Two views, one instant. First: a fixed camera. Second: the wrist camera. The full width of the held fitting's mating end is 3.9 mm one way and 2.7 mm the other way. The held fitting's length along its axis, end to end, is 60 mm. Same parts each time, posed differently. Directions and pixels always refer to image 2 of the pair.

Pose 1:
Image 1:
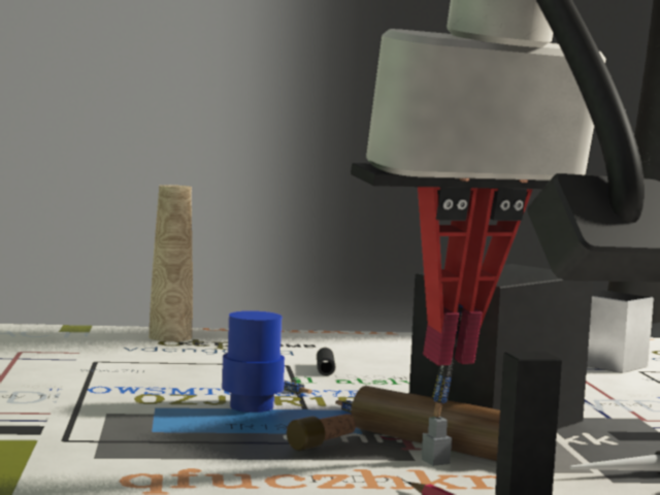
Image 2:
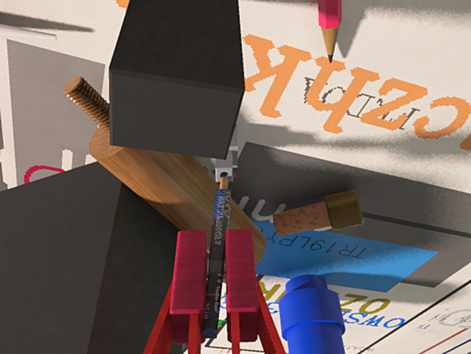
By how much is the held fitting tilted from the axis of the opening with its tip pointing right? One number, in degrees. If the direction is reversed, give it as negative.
4
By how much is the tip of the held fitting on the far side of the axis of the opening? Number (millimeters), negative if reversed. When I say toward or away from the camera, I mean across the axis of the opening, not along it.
1.8

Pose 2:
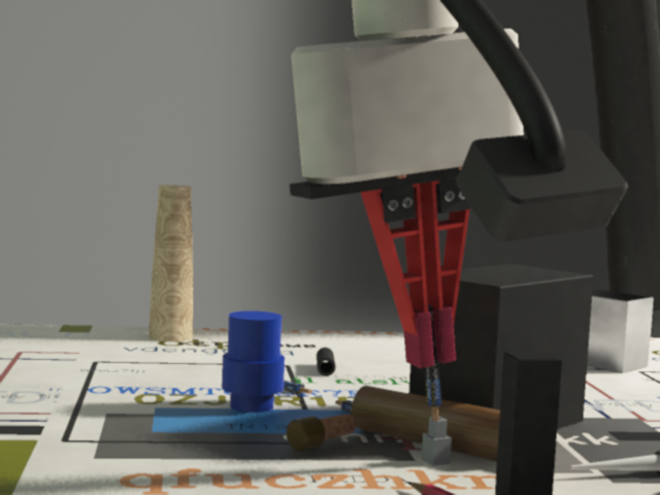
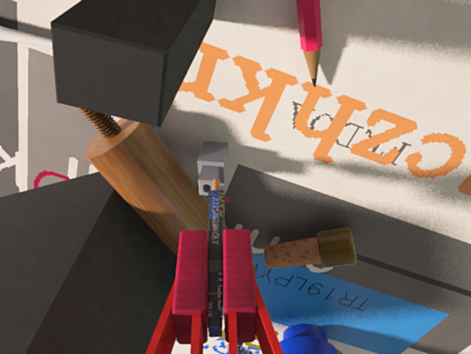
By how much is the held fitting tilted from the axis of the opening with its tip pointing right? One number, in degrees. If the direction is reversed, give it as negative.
-8
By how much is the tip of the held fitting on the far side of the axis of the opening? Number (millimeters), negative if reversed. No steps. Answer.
-4.5
